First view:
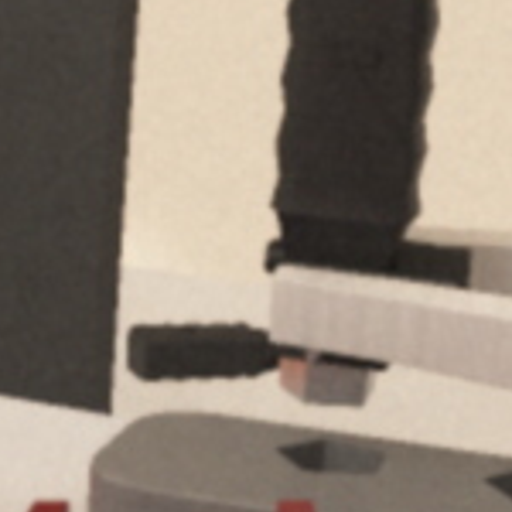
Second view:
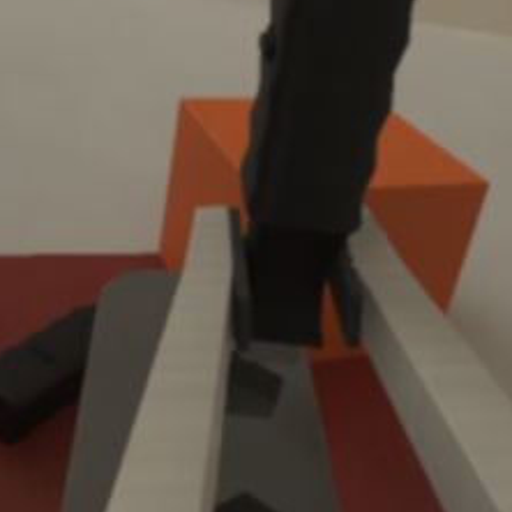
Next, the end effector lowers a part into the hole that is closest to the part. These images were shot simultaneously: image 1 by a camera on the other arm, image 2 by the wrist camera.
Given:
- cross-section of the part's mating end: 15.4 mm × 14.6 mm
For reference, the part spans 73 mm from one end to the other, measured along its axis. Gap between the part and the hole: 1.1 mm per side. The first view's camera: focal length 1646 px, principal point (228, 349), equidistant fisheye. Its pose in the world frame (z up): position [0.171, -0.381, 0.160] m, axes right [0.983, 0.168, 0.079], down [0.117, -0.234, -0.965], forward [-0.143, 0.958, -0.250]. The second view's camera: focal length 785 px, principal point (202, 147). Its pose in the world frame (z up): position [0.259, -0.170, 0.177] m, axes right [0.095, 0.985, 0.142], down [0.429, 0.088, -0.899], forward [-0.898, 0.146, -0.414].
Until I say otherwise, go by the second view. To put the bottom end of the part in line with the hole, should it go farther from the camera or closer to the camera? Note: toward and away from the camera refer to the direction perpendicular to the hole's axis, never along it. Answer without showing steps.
closer
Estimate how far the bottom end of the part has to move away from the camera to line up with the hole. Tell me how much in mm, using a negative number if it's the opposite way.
-3.1
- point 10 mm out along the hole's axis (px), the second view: (246, 339)
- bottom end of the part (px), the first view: (328, 394)
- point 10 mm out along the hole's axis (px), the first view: (339, 395)
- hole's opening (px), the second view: (236, 384)
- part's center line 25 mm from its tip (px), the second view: (292, 216)
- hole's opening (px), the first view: (333, 457)
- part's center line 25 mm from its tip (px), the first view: (343, 237)
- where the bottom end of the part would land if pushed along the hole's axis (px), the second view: (257, 377)
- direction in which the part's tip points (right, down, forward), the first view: [-0.08, 0.97, 0.25]
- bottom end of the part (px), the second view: (265, 339)
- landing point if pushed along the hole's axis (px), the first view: (323, 447)
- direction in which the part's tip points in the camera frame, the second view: [-0.14, 0.90, 0.41]
